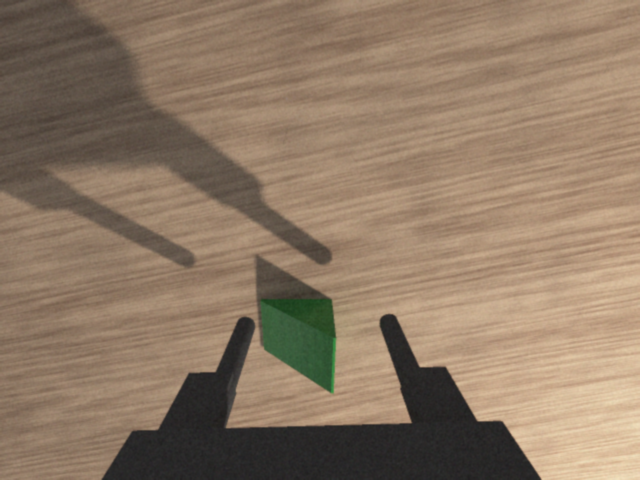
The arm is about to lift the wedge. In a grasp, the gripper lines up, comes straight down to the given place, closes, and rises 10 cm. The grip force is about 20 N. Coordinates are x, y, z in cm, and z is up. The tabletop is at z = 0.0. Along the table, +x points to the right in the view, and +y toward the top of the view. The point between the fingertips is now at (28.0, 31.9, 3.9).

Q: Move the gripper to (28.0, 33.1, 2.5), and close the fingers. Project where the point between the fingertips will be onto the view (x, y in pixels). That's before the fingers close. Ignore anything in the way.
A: (316, 298)

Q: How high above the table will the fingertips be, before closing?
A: 2.5 cm

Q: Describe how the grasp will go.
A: The fingers miss it, and close on air.

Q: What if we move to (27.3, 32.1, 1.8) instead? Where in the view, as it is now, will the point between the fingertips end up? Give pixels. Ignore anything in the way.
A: (307, 304)
